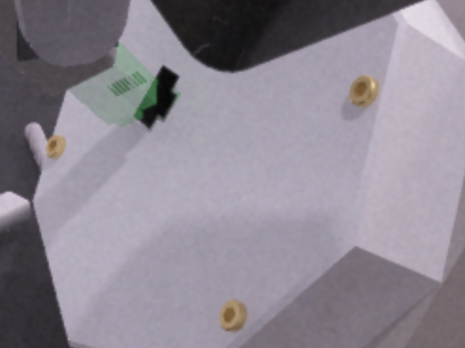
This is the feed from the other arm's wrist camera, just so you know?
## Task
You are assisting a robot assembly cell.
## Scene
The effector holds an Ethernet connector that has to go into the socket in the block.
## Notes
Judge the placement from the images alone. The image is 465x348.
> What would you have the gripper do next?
Swing the Ethernet connector's back end 15° toward the bottom of the picture, pivoting on its tip. Twist it 37° anticlockwise, as seen from its back end. Shift the Ethernet connector 3.0 mm toward the top of the picture and 1.2 mm toward the viewer. Then slide it straight in.
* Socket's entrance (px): [156, 96]
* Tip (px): [133, 102]
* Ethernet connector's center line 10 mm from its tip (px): [101, 73]
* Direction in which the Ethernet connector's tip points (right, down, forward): [0.57, 0.56, 0.60]
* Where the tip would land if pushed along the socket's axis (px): [146, 109]
